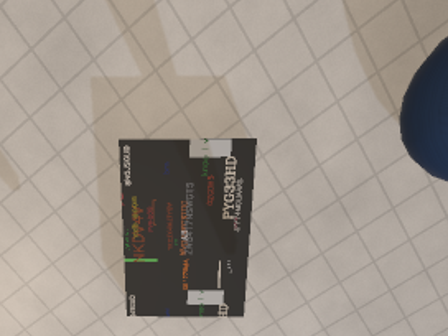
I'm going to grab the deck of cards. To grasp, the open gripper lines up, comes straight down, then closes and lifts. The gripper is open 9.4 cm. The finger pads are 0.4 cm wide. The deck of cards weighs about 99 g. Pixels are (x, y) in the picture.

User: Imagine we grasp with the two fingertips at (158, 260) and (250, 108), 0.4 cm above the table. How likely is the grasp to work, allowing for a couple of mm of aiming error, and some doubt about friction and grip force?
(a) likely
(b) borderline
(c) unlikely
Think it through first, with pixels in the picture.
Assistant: Way in: a finger hits the deck of cards at (153, 264).
Answer: c
